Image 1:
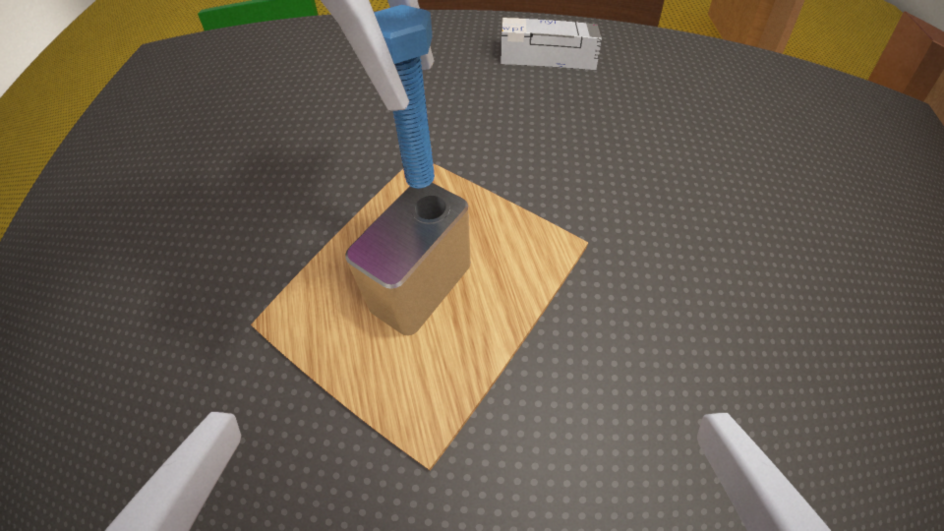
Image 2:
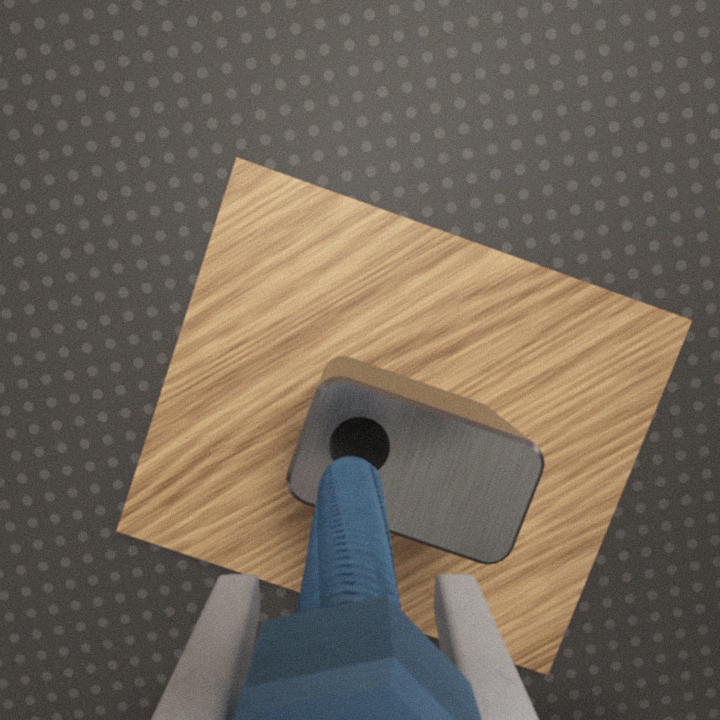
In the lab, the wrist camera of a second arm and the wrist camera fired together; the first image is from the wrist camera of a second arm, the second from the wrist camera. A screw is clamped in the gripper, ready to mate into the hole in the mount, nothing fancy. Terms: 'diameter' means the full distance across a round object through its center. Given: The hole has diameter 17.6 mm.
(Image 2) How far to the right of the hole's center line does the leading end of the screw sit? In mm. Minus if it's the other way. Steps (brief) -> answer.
Tip at (350, 485), hole at (359, 446)
Gap along the axis ≈ 20.2 mm
Pushed straight in, it lands at (350, 463)
Its miss has a component of 9.2 px to the left
Scale that way ≈ 3.48 px/mm
Offset = 9.2 / 3.48 = 2.6 mm
Answer: -2.6
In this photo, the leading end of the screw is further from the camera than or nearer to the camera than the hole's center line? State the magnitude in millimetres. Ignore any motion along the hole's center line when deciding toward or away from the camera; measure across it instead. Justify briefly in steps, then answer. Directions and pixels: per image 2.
Image 2: tip at (350, 485), hole at (359, 446)
Image 1: tip at (420, 178), hole at (430, 207)
Let g be the gap along the axis, d the offset away from image 2's camera, and s the offset to the right in image 2
s ≈ -2.6 mm
In image 2 it looks 9.6 mm out along the axis: 0.25 g + 0.97 d + 0.03 s = 9.6
In image 1 it looks 16.3 mm out along the axis: 0.64 g + 0.31 d - 0.7 s = 16.3
Solving: g = 20.3 mm, d = 4.7 mm
Answer: 4.7 mm further
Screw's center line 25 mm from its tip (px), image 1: (414, 144)
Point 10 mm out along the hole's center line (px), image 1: (428, 195)
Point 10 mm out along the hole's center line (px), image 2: (360, 456)
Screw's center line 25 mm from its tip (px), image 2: (350, 522)
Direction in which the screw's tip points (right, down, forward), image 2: [0.00, -0.10, 0.99]
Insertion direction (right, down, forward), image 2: [0.00, -0.10, 0.99]
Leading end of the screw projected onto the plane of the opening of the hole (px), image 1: (423, 202)
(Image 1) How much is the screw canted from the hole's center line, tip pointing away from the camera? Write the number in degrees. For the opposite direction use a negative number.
0
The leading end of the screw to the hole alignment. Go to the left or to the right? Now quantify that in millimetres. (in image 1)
3.3 mm right
